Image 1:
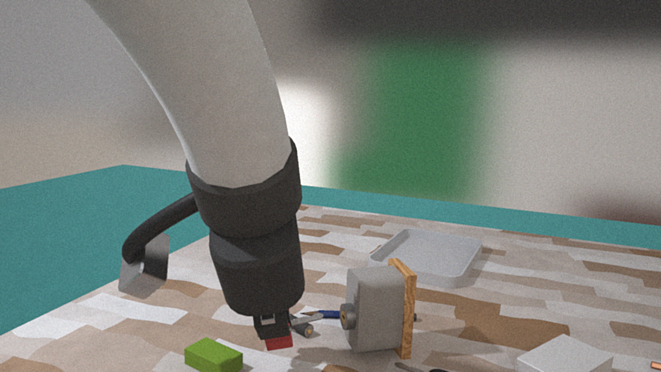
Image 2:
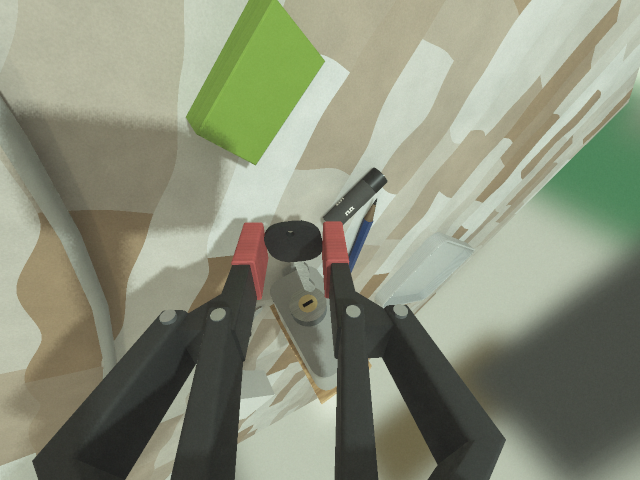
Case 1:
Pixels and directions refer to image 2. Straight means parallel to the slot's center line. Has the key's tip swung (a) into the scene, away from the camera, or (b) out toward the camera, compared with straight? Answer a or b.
b

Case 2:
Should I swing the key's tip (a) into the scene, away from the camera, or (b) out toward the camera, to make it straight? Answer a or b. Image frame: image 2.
a

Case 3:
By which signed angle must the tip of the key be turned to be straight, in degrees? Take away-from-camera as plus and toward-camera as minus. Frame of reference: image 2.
+3°

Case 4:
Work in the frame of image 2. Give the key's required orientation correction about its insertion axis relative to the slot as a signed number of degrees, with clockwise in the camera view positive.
-30°

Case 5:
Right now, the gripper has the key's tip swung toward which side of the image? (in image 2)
Right

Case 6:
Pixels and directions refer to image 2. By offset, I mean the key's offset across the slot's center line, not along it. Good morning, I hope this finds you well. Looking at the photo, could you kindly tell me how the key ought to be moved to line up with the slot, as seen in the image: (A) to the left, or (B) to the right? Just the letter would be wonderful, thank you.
A

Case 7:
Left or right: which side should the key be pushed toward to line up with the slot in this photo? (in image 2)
left

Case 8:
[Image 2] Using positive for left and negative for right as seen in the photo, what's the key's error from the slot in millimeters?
-3 mm

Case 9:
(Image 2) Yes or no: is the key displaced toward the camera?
Yes

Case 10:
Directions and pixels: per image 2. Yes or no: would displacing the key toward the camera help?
No
